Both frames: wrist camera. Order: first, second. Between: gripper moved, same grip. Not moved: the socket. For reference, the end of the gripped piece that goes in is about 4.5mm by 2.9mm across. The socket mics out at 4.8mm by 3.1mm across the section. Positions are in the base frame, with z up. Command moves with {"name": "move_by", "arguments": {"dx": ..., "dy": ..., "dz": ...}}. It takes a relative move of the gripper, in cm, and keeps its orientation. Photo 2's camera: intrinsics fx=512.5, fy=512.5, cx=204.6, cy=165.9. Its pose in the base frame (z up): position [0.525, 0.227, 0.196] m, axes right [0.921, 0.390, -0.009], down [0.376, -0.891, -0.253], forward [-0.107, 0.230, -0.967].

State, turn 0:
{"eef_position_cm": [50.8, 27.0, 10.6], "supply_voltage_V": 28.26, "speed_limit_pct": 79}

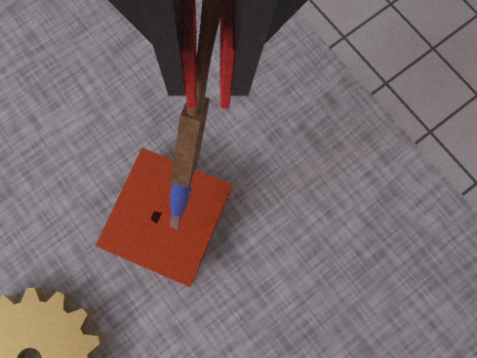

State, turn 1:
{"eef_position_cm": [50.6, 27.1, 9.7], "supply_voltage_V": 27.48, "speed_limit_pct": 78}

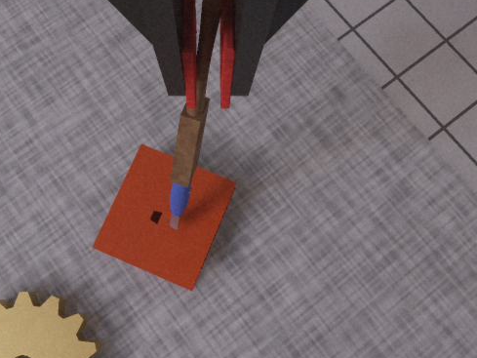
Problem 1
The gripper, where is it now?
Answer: [50.6, 27.1, 9.7]
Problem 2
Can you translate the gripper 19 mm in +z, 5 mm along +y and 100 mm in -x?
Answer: {"name": "move_by", "arguments": {"dx": -10.0, "dy": 0.5, "dz": 1.9}}
